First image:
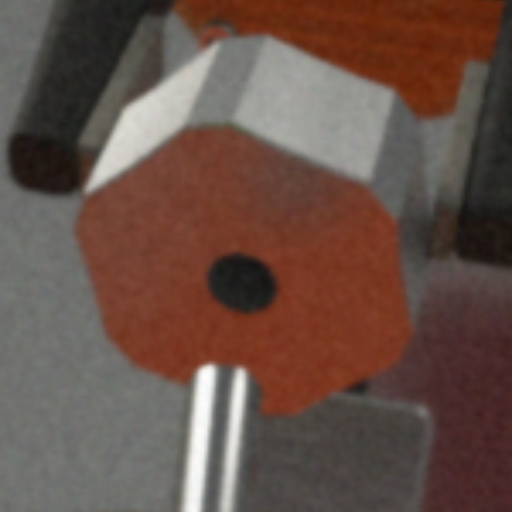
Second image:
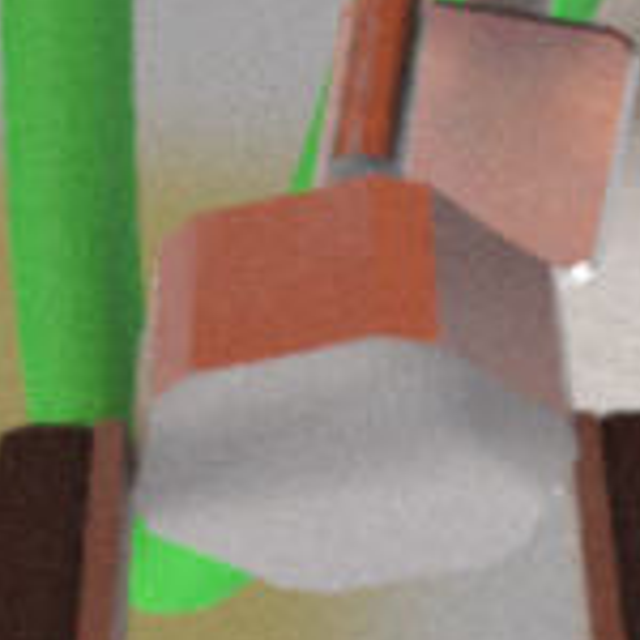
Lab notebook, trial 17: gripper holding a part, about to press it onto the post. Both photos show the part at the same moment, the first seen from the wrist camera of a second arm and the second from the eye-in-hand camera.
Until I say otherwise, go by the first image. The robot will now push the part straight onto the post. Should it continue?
No. Tilt the part's back end 9° left and 3° to the near side, pivoting on its leading end. Shift the part 0.8 mm to the near side. Then push it straight on.
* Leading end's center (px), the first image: (242, 283)
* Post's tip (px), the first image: (225, 387)
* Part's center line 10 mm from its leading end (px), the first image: (266, 213)
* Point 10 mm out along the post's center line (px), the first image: (234, 299)
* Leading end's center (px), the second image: (348, 321)
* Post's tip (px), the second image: (365, 185)
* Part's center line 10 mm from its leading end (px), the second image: (351, 439)
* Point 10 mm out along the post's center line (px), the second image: (348, 294)
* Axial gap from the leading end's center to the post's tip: 12.9 mm
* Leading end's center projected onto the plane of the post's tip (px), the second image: (370, 178)
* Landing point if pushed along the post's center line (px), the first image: (229, 396)
